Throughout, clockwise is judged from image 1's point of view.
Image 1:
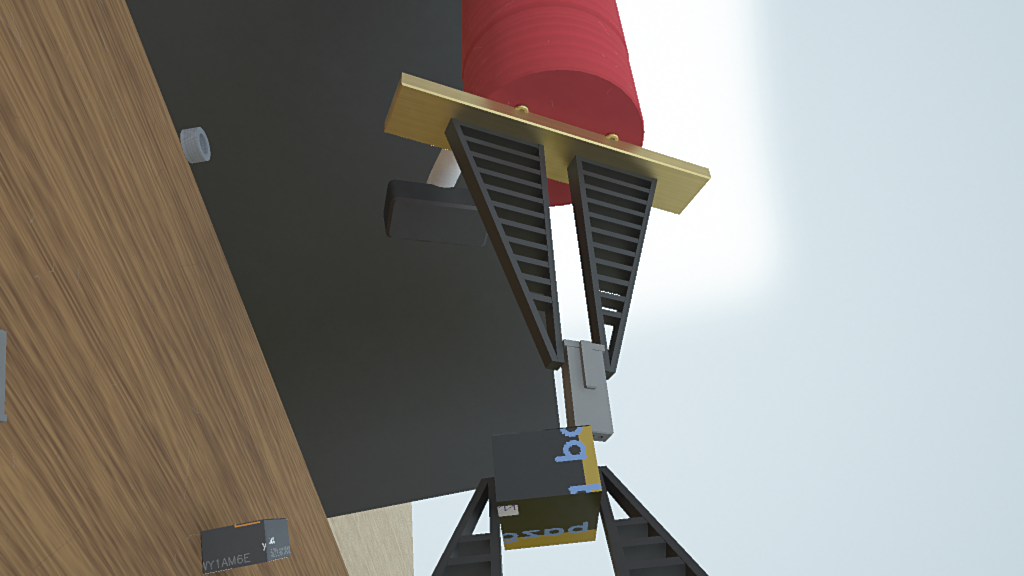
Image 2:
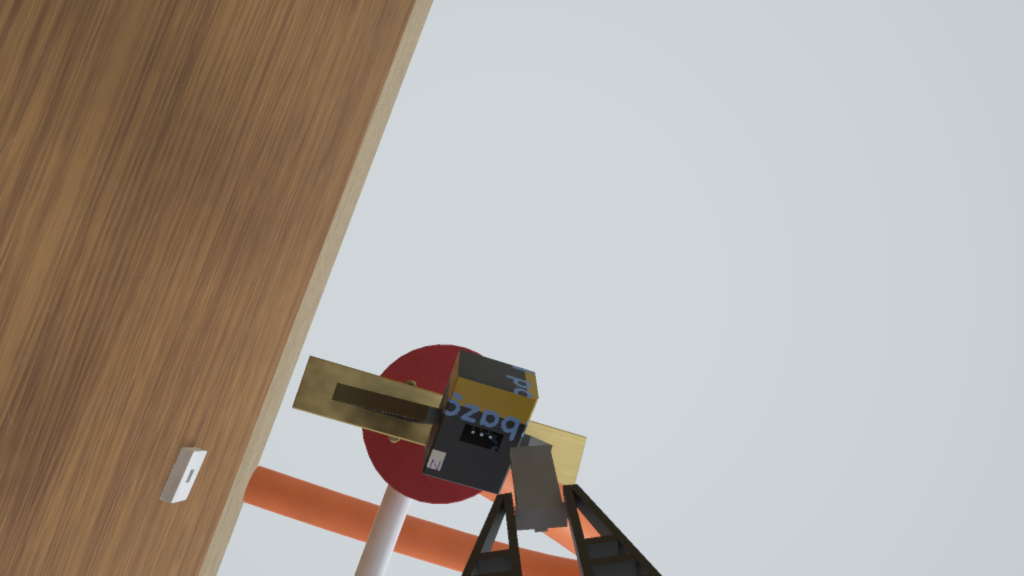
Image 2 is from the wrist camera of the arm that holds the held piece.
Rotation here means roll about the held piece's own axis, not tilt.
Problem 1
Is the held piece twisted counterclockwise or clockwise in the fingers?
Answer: counterclockwise
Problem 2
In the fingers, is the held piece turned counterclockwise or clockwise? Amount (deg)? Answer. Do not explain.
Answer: counterclockwise, 4 degrees
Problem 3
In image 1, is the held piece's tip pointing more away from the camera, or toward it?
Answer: toward
